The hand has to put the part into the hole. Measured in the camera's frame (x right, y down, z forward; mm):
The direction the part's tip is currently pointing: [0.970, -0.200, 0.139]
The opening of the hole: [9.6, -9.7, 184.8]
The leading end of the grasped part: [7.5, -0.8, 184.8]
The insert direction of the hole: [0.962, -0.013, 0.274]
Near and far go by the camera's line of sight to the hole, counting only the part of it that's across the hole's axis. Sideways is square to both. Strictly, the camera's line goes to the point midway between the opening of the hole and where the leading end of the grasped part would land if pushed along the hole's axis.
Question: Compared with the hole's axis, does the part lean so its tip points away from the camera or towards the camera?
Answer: towards
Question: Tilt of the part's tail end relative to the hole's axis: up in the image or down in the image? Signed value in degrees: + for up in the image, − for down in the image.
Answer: -11
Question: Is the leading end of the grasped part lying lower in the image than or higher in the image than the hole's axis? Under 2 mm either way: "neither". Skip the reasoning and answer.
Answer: lower
